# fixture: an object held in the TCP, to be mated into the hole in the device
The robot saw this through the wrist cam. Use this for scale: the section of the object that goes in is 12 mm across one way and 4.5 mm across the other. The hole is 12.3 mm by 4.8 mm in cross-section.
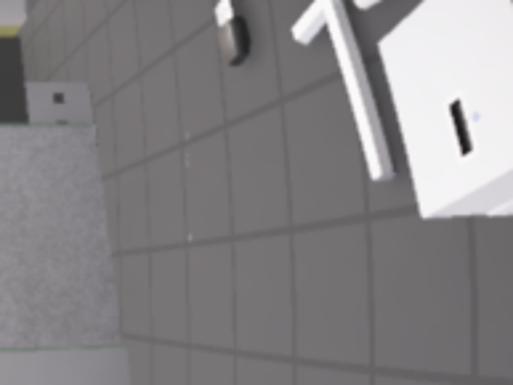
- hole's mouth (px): [461, 127]
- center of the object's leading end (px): [91, 119]
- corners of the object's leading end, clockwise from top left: [89, 81], [99, 143], [93, 157], [84, 96]
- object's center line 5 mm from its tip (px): [62, 119]
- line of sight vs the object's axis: 76°
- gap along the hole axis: 83.2 mm
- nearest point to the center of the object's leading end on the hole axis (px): [90, 123]
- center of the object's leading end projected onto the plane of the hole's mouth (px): [462, 124]
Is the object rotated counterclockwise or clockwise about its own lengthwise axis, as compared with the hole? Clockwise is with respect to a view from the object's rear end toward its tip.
counterclockwise
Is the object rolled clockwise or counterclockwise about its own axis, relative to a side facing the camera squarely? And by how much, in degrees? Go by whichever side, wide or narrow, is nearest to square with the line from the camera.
counterclockwise, 32°
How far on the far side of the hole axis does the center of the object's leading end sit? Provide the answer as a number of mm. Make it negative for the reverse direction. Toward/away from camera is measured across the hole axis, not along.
-0.6
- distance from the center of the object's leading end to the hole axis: 0.9 mm
